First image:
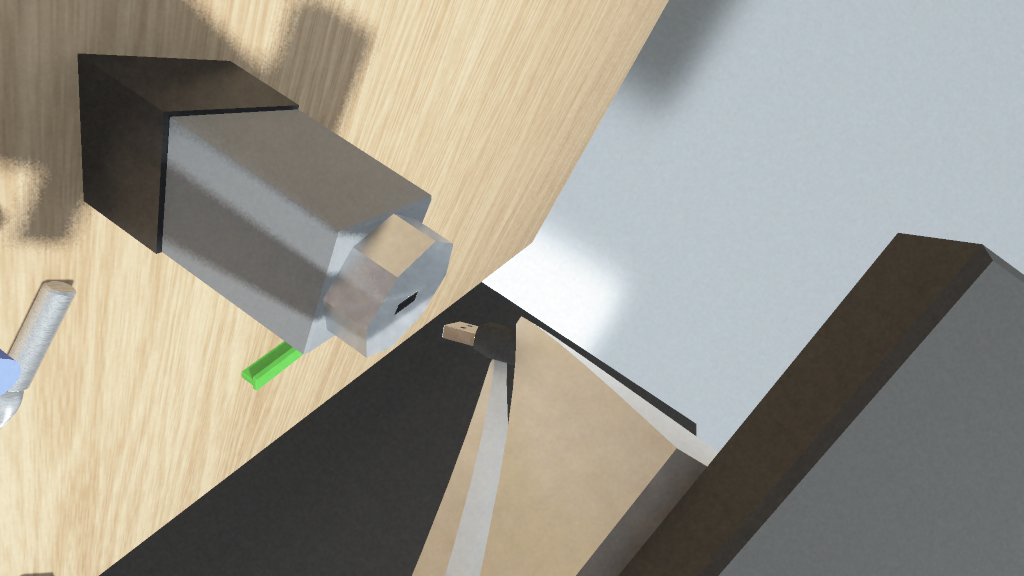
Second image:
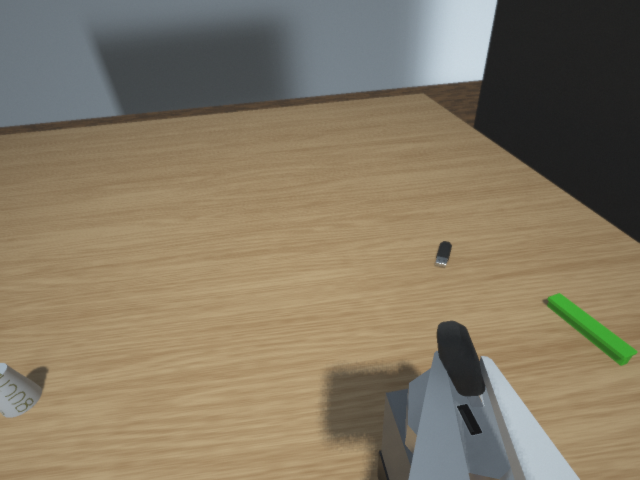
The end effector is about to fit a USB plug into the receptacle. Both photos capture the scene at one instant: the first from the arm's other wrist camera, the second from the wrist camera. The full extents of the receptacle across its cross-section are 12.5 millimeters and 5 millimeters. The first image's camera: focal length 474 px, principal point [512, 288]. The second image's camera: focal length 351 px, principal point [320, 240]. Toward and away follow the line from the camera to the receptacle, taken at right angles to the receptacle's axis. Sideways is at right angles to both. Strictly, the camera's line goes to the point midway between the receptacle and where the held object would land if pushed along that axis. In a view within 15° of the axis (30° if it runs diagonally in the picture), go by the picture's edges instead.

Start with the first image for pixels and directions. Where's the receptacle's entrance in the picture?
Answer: [406, 302]
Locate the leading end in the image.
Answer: [450, 329]
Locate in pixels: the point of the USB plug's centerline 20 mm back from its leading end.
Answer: [503, 343]
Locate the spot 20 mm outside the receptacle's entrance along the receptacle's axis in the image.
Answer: [453, 334]
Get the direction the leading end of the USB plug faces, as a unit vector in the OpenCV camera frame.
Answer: [-0.92, -0.20, 0.32]
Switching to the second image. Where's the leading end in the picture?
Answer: [475, 391]
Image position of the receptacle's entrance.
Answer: [469, 419]
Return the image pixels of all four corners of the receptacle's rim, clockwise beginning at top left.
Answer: [456, 406], [467, 403], [482, 433], [471, 435]
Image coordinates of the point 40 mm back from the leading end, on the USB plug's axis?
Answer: [451, 338]
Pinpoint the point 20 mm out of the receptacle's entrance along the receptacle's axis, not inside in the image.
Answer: [478, 392]
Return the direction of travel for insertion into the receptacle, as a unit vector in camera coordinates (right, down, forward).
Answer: [0.07, 0.81, 0.58]
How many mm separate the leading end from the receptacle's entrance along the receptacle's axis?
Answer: 18.1 mm
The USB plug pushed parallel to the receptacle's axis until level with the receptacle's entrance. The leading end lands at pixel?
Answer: [467, 415]
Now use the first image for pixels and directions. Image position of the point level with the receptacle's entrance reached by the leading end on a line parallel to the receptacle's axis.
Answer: [409, 300]
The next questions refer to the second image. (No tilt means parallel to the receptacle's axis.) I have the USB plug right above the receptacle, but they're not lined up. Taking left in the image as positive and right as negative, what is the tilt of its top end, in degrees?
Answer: 16.4°
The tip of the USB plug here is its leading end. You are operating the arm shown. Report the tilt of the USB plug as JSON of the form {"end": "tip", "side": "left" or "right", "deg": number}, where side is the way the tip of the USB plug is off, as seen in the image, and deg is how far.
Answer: {"end": "tip", "side": "right", "deg": 16.4}
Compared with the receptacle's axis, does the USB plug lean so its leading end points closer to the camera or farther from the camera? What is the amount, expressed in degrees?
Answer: Farther, 17.0°
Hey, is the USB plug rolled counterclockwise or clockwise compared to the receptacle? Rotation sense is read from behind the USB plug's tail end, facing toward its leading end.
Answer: Clockwise
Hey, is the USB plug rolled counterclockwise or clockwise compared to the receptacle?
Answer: Clockwise
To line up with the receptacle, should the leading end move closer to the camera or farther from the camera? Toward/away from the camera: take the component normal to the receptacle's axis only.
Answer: Closer
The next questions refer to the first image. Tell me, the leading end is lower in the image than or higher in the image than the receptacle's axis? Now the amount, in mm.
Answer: Higher, 1.0 mm
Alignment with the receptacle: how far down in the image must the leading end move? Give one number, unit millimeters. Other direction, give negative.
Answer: +1.0
